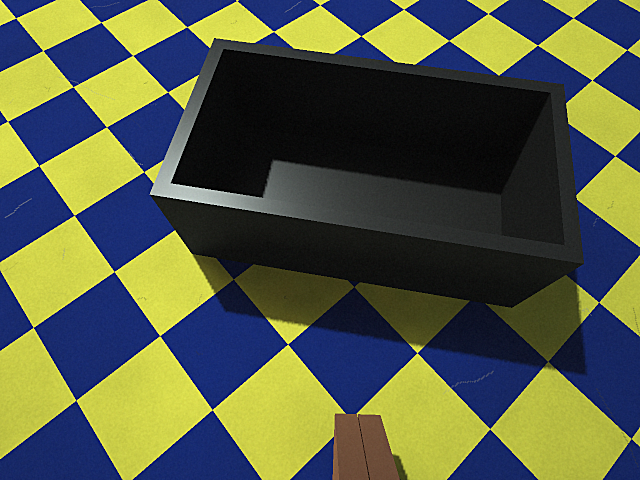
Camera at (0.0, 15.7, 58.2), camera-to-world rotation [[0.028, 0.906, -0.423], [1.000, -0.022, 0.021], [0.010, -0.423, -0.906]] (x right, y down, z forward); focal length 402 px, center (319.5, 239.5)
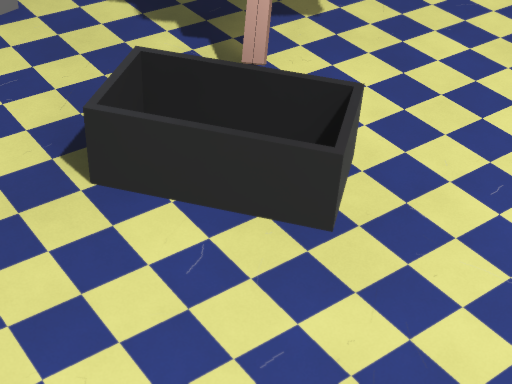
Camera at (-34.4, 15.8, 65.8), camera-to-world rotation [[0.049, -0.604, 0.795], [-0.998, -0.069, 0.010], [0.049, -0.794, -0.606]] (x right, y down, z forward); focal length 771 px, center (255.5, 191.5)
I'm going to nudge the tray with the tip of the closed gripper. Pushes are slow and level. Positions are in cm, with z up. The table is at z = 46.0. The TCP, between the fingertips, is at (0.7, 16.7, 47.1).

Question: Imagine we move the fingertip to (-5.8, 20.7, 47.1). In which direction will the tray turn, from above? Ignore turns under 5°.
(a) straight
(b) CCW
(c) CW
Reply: b

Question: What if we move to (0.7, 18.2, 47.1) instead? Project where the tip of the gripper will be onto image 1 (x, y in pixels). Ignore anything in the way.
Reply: (418, 454)

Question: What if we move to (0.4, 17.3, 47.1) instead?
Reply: (379, 442)
